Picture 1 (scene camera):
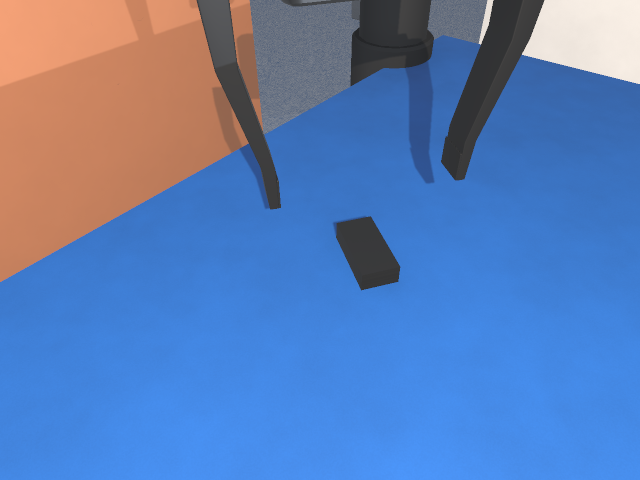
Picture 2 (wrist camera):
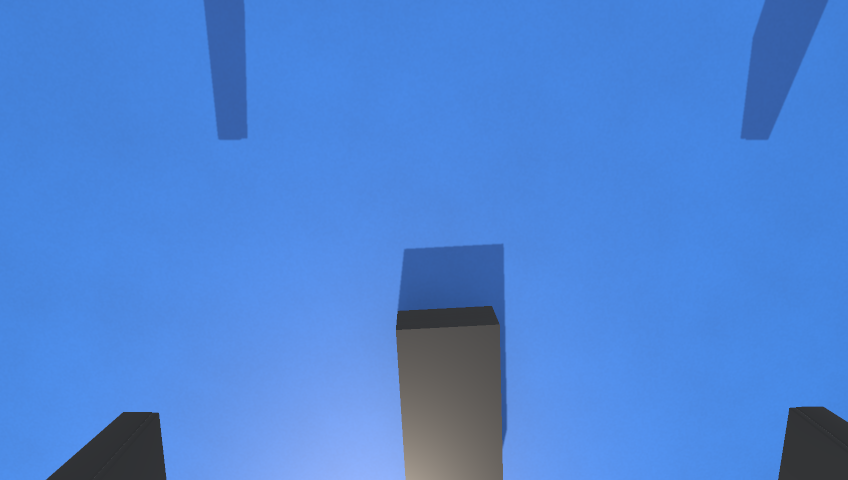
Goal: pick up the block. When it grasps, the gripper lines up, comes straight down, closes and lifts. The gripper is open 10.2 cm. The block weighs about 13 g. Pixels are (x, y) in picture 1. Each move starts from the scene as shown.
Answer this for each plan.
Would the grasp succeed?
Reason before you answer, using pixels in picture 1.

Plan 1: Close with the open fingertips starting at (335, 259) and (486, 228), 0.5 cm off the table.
Way in: clear.
The fingers overlap it by 0.7 cm from their tips.
Width at the pads: 2.2 cm
Once gripped, the pads press on it head-on.
Weight: about 13 g
Center of mass: (366, 251), 0.1 cm horizontally from the middle of where it's gripped
The pads can hold that.
Answer: Yes.

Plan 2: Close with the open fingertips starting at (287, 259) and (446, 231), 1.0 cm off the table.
Way in: clear.
The fingers overlap it by 0.3 cm from their tips.
Width at the pads: 2.2 cm
Once gripped, the pads press on it head-on.
Weight: about 13 g
Center of mass: (366, 251), 0.2 cm horizontally from the middle of where it's gripped
The pads can hold that.
Answer: Yes.

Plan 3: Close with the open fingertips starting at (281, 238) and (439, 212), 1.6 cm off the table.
Way in: clear.
Between the pads: nothing. They close 0.4 cm short of it.
Answer: No.
